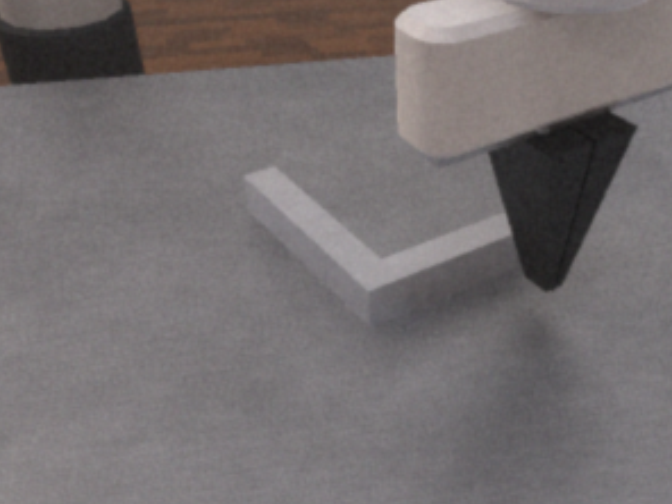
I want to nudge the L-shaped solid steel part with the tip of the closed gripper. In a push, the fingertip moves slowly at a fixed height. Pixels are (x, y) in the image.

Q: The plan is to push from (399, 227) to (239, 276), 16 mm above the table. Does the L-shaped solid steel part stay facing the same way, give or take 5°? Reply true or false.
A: true
